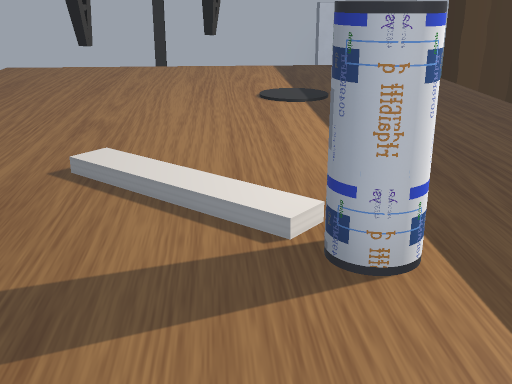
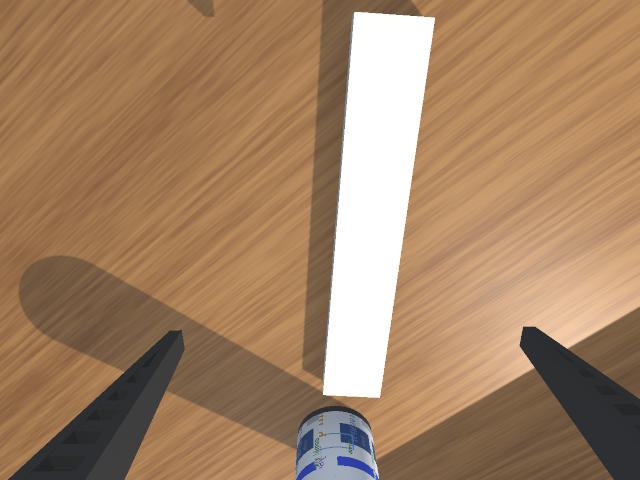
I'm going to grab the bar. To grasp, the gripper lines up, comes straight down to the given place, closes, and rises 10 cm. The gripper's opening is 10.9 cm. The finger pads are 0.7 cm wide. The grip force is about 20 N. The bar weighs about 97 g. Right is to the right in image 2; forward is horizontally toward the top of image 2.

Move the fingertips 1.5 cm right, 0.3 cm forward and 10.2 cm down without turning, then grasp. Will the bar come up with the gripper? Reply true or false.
true

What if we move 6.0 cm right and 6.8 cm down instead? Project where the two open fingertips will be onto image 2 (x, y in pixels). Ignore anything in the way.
(353, 256) and (578, 254)

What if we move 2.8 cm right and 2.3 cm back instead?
(273, 397) and (590, 393)

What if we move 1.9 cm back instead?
(190, 388) and (511, 384)

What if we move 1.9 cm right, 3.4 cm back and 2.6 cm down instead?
(259, 372) and (522, 369)

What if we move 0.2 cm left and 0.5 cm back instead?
(178, 353) and (511, 349)

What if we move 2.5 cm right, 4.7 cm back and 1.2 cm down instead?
(271, 421) and (548, 418)

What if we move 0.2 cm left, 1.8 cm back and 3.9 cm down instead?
(212, 322) and (466, 319)
